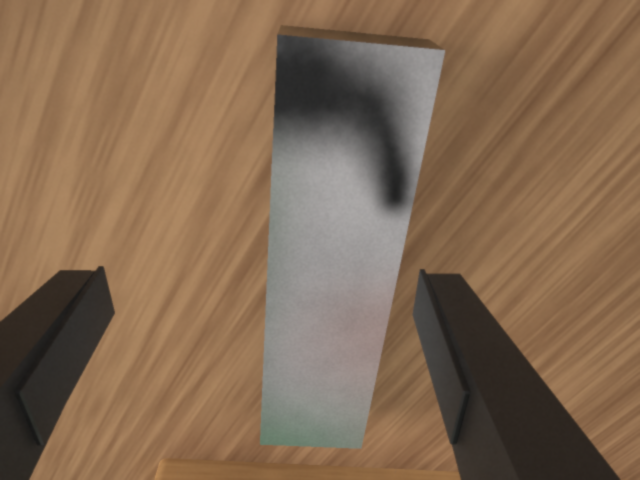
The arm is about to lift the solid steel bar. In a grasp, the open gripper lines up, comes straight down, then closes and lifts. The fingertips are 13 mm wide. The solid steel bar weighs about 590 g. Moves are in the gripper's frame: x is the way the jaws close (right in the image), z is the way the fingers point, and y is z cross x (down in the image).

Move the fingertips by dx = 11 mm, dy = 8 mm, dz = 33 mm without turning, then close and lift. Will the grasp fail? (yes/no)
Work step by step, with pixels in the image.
Open fingertips: (197, 243) and (428, 246)
Their height above the table: 7 mm
Way in: clear.
The fingers overlap it by 8 mm from their tips.
Width at the pads: 36 mm
Once gripped, the pads press on it head-on.
Weight: about 590 g
Center of mass: (329, 278), 12 mm horizontally from the middle of where it's gripped
The pads can hold that.
Answer: no

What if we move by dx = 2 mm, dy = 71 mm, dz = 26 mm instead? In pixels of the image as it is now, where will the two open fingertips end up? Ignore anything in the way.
(186, 413) and (380, 413)

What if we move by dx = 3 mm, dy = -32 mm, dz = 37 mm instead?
(148, 95) and (414, 101)

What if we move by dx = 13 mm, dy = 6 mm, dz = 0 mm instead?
(176, 313) and (470, 315)

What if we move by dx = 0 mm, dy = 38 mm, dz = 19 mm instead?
(159, 354) and (386, 355)
